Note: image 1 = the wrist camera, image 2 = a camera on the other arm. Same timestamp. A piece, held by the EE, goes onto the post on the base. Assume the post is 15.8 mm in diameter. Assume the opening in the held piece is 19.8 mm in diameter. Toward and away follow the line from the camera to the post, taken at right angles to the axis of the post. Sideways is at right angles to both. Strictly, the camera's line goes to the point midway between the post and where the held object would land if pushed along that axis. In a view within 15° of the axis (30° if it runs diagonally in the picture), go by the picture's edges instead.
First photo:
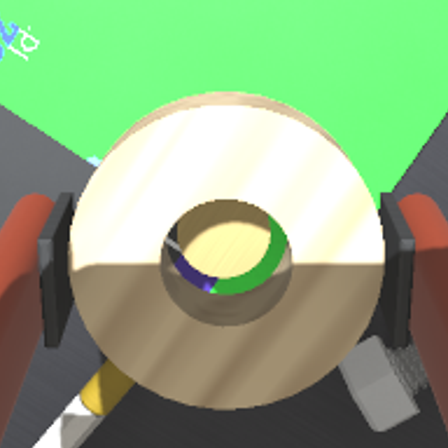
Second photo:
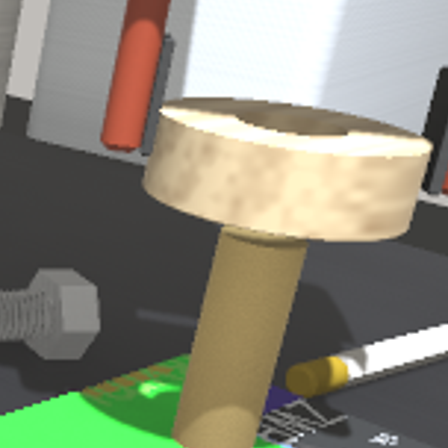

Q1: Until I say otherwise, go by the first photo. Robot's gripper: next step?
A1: It's lined up and straight, so push it straight on.
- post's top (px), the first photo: [223, 233]
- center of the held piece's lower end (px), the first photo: [226, 236]
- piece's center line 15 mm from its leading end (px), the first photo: [226, 263]
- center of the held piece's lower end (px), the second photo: [271, 203]
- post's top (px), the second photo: [264, 236]
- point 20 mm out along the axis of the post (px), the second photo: [290, 132]
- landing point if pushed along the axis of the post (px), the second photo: [262, 237]
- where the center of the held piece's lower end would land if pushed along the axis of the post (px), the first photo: [226, 225]
